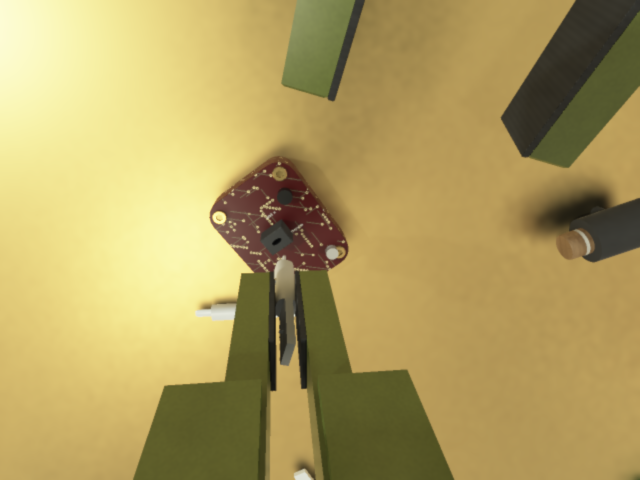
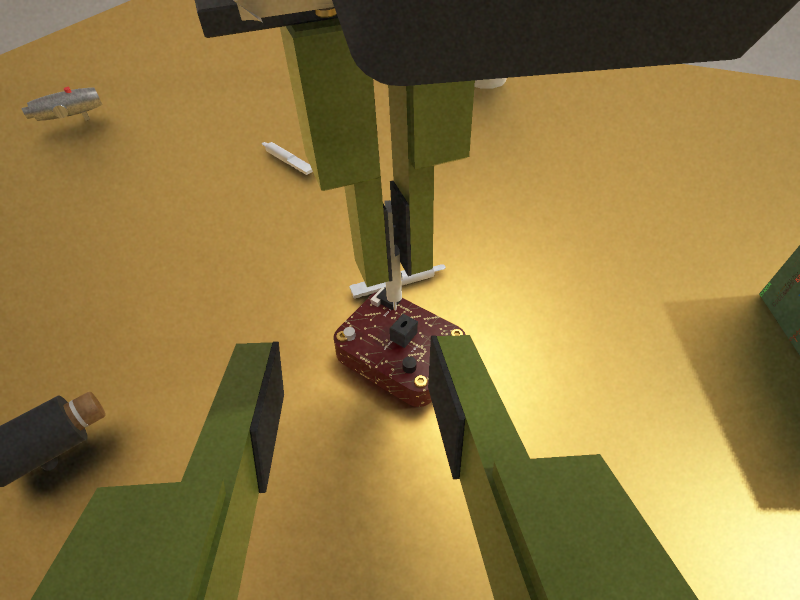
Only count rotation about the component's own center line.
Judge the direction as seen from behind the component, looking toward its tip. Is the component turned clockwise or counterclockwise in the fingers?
clockwise
